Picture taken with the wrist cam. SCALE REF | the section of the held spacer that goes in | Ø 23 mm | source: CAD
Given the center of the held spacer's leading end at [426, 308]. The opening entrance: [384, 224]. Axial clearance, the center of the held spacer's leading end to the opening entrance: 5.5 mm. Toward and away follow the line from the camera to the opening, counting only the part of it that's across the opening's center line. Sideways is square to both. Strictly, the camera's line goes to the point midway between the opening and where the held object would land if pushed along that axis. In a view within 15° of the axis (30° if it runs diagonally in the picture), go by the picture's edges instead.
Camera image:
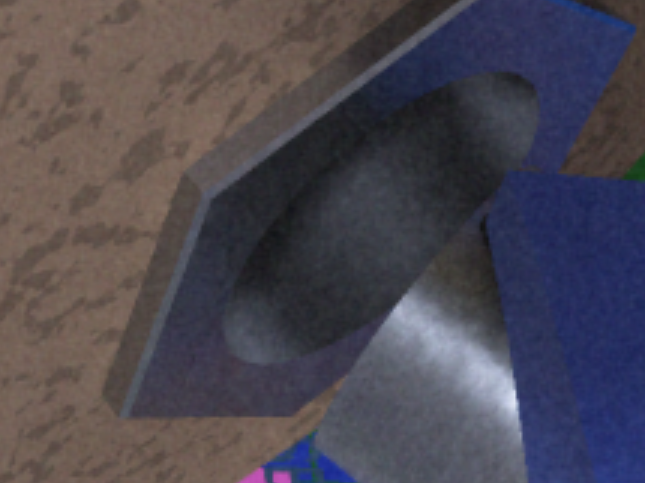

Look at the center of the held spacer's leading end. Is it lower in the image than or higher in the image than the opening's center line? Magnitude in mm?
Lower, 1.9 mm
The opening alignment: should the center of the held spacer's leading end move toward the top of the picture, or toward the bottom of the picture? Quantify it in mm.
Up, 1.9 mm
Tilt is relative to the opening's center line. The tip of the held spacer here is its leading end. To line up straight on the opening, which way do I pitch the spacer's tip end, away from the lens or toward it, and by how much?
Away from the lens, 11°
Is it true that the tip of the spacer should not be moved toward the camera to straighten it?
Yes
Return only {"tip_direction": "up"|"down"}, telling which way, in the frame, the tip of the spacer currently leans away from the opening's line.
{"tip_direction": "down"}
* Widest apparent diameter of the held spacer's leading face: 356 px
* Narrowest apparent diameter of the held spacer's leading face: 46 px
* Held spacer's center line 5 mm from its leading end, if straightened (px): [485, 367]
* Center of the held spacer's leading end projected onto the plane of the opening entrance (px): [365, 246]
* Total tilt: 15°
